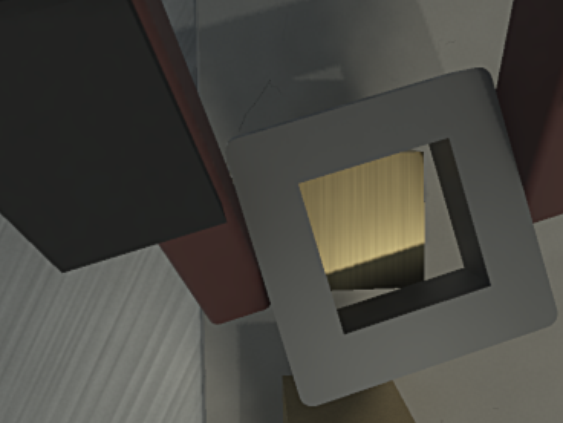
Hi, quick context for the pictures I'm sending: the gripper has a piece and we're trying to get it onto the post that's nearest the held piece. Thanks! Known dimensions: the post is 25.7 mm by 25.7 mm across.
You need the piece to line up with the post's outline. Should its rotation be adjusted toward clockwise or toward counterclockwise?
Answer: It should be adjusted toward clockwise.
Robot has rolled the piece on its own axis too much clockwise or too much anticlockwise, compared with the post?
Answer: anticlockwise
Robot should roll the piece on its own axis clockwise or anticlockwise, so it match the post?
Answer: clockwise
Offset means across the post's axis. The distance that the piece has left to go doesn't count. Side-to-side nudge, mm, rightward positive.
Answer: -4.1 mm
